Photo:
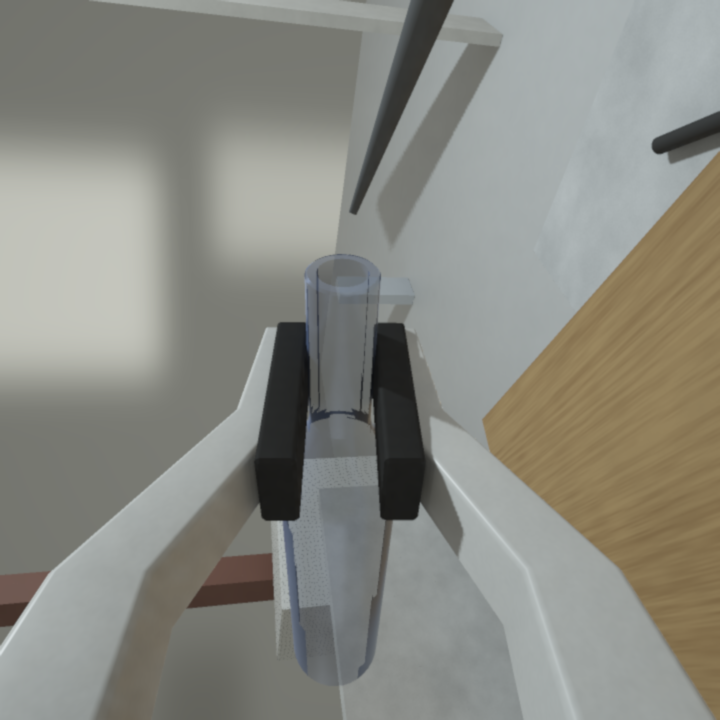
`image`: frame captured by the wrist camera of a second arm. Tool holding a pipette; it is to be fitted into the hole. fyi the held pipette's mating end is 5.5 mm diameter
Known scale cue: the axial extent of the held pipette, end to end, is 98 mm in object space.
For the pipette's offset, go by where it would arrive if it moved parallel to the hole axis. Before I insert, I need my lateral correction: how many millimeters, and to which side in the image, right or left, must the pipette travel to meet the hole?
1.1 mm, left
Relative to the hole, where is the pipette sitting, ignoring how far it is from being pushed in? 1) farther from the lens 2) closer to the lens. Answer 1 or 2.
2
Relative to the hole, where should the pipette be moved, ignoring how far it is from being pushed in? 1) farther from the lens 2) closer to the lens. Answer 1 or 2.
1
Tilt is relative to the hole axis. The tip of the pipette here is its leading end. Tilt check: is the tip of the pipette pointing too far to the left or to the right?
left
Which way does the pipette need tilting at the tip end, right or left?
Right
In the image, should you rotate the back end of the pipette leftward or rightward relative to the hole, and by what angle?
Leftward, 19.2°
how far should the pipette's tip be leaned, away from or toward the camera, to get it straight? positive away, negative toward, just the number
+22.0°
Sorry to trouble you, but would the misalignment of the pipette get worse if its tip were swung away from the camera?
No
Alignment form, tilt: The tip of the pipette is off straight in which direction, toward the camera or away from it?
The tip is off straight by 22.0° toward the camera.
